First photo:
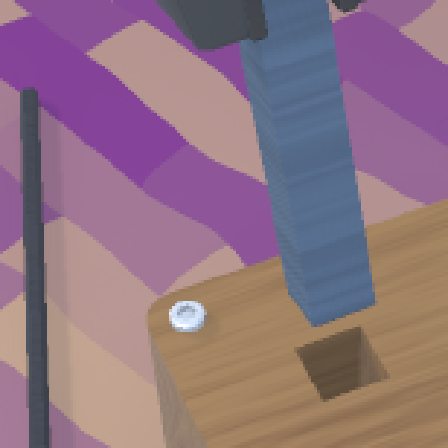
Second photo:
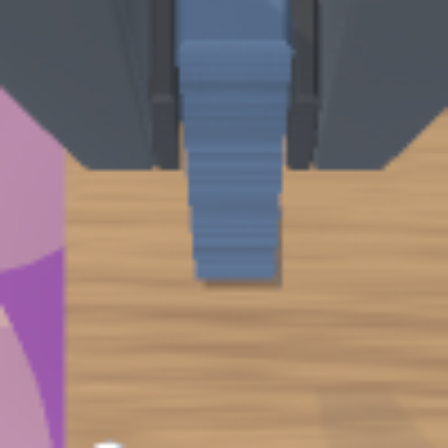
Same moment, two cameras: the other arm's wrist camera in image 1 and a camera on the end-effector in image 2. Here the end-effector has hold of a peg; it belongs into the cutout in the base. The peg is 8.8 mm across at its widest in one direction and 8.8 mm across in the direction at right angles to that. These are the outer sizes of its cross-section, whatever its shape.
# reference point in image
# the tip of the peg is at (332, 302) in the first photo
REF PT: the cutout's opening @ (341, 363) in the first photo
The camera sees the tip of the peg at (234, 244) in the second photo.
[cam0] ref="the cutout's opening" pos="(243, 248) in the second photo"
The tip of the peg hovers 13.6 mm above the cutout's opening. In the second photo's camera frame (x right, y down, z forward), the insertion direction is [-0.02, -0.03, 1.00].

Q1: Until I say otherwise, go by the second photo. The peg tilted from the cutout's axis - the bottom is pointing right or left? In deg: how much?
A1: right, 1°

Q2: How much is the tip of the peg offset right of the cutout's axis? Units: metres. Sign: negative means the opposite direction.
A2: -0.0012

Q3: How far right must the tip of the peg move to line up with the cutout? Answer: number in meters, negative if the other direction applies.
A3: 0.0012

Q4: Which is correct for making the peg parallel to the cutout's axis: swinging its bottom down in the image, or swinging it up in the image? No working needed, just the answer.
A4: up

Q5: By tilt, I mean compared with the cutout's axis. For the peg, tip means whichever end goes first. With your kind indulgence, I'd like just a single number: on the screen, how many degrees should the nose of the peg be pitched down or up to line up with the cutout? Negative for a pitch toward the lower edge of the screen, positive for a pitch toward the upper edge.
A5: +17°
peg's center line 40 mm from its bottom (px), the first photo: (282, 23)
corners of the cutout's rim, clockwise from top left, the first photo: (294, 348), (360, 325), (390, 377), (323, 401)
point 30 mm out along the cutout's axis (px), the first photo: (340, 214)
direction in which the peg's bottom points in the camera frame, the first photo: [0.15, 0.77, 0.62]
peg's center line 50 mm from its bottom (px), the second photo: (234, 39)
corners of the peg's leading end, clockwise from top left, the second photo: (201, 212), (268, 212), (268, 276), (200, 276)
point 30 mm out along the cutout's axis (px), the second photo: (249, 238)
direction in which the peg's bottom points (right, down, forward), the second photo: [0.00, 0.26, 0.96]
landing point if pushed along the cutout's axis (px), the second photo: (232, 248)
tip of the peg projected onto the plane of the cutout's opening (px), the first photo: (333, 366)

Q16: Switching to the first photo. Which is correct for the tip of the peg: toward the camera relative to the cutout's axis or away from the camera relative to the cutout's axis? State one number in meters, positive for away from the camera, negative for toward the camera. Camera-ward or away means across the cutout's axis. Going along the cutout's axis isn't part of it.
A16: -0.0005

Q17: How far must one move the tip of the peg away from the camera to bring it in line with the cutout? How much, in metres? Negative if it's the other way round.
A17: 0.0005

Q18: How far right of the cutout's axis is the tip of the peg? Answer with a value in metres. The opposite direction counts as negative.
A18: -0.0011

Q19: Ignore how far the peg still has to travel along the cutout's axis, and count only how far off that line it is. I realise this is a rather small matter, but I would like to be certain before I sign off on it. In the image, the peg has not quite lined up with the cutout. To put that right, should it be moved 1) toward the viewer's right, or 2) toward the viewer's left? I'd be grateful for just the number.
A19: 1

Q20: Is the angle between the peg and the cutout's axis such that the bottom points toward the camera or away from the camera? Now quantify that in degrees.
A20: toward, 16°
